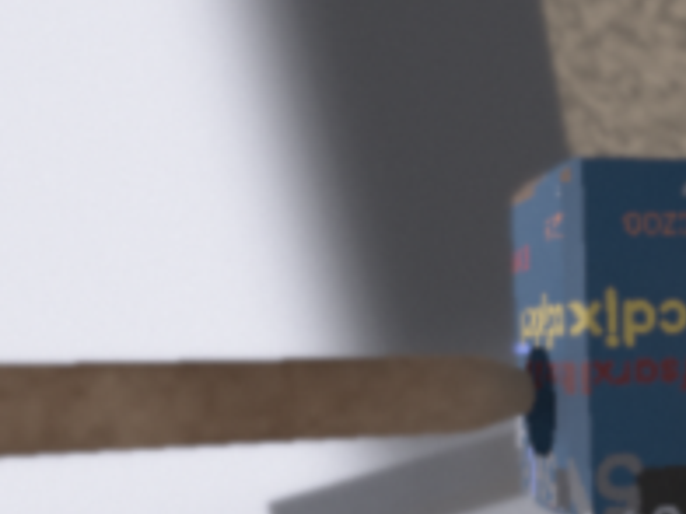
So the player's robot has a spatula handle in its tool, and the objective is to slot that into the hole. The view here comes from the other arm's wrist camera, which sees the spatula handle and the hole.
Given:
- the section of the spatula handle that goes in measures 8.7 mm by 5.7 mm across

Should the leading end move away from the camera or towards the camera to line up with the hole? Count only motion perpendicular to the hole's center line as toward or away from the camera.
Away
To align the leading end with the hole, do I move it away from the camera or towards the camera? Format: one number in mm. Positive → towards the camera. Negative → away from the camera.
-3.4
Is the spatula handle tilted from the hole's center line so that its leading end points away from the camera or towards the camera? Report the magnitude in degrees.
Away, 13 degrees
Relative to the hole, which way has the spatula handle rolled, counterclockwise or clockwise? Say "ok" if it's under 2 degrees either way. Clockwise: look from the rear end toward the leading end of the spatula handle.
Counterclockwise
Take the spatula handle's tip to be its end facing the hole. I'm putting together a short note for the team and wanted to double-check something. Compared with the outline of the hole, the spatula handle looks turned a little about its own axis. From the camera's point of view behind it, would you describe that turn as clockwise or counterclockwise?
Counterclockwise
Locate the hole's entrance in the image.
[539, 401]
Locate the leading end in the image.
[519, 392]
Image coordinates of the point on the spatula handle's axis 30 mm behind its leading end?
[69, 408]
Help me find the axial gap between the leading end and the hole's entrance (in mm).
2.2 mm
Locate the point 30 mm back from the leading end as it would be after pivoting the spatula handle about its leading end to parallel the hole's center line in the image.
[67, 412]
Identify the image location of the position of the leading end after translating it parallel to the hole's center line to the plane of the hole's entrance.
[548, 391]
